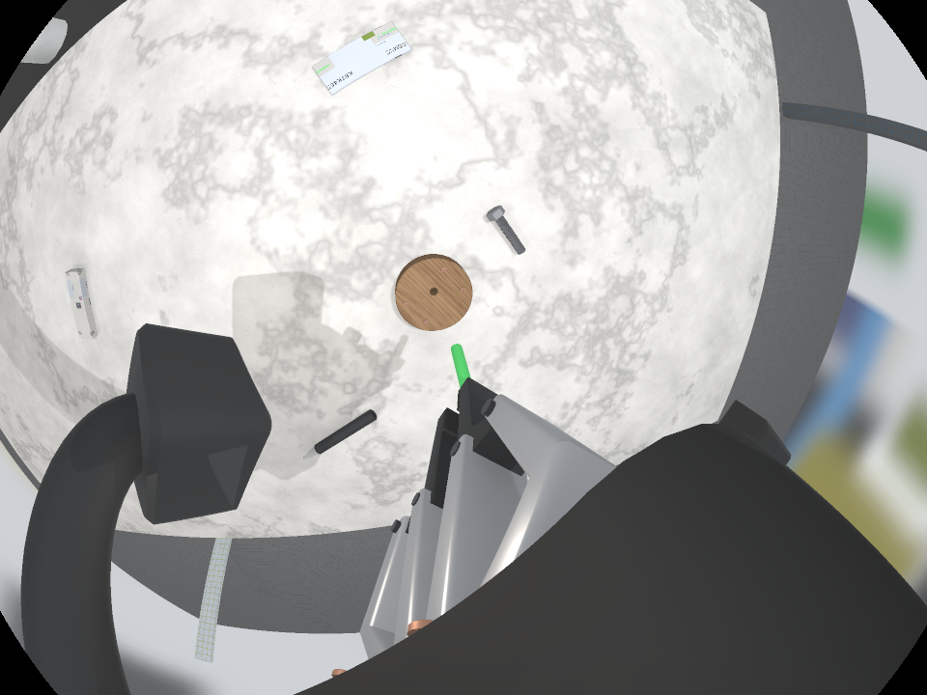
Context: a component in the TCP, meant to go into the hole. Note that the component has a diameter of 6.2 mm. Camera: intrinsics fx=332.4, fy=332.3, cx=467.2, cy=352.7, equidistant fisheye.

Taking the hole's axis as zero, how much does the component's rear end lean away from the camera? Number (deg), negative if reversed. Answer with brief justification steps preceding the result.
If it were straight, the component would be seen about 31° from end-on
It's seen about 39° from end-on
Its rear end leans 39 - 31 = 8° farther from the camera, so its tip points closer to the camera
Final answer: +8
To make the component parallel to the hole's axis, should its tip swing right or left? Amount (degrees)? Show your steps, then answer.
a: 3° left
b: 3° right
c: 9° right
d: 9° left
Tip at (456, 348)
20 mm back along its center line: (462, 373)
If it were straight, that would be at (463, 368)
The difference has a component of 2.4 px left
At about 2.07 px/mm, that's 2.4 / 2.07 = 1.2 mm
Its rear end leans asin(1.2 / 20) = 3° that way, so its tip points right
Final answer: a
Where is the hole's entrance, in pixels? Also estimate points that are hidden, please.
(433, 291)
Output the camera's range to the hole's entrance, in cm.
25.3 cm
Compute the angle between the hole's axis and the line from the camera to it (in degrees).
21°
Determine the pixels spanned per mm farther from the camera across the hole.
1.2
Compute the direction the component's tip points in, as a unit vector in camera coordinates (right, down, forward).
[-0.18, -0.61, 0.77]
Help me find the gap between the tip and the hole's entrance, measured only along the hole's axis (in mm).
85.4 mm
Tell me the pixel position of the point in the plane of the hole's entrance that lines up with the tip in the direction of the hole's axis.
(436, 293)
